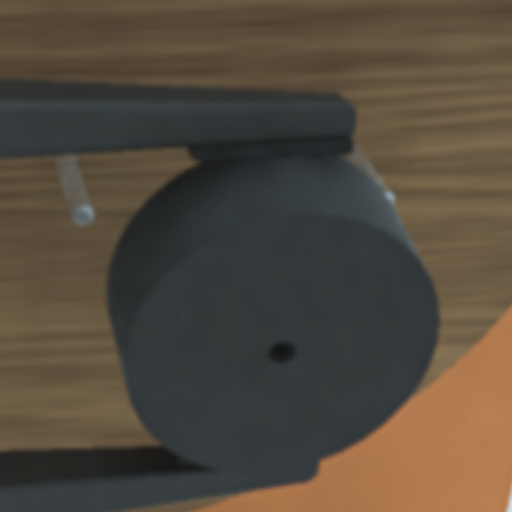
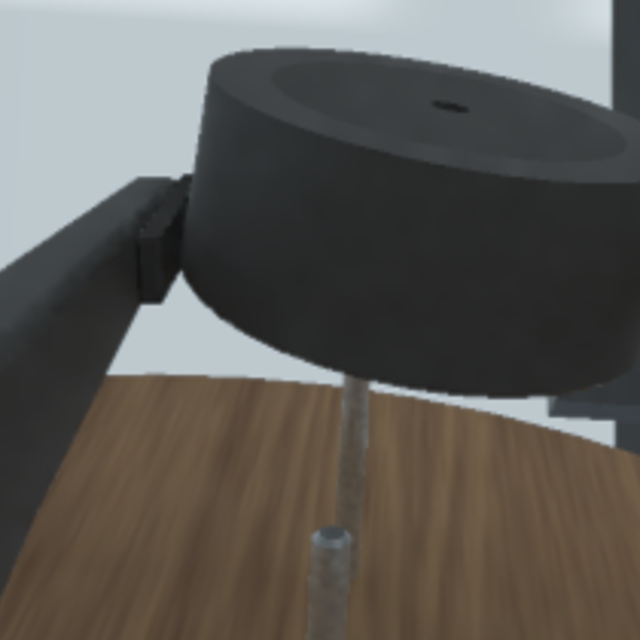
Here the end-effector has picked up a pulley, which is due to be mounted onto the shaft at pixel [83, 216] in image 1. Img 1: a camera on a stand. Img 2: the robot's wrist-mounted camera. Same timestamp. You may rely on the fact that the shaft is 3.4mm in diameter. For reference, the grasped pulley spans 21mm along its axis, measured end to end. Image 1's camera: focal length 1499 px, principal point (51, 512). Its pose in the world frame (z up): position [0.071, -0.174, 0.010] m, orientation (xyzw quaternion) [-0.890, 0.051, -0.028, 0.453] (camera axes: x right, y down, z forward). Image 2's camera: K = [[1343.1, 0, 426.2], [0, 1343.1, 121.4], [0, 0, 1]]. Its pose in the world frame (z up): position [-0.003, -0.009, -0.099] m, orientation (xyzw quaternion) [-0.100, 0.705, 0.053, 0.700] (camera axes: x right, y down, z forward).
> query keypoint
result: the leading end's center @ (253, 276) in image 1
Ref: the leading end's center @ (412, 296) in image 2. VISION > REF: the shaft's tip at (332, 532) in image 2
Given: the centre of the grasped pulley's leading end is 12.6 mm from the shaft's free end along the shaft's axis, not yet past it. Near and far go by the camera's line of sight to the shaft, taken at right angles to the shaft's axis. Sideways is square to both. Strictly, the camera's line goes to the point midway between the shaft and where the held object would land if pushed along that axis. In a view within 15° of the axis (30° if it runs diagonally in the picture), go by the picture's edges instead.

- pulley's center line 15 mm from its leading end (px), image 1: (274, 331)
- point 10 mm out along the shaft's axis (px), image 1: (91, 243)
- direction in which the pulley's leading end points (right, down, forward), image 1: [-0.11, -0.68, 0.73]
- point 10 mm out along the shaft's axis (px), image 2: (338, 426)
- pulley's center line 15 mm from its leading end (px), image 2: (439, 159)
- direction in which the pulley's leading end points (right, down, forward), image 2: [-0.19, 0.96, 0.21]
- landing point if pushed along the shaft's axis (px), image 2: (404, 409)
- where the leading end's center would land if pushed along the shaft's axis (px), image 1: (236, 242)
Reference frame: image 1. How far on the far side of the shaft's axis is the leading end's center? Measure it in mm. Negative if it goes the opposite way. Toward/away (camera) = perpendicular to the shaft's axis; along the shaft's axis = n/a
16
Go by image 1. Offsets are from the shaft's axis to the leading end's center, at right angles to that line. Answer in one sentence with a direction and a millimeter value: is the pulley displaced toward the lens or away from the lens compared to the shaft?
It is displaced 16 mm away from the lens.
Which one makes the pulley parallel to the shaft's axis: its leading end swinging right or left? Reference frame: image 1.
left
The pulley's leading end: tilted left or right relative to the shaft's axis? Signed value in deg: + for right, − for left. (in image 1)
3
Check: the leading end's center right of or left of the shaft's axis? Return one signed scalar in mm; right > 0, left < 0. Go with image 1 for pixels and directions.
22
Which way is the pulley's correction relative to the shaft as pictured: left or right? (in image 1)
Left
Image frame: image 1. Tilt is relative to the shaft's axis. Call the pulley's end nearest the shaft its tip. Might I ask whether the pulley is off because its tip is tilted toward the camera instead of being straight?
Yes
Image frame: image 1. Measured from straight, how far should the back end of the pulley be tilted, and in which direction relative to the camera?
6°, toward the camera
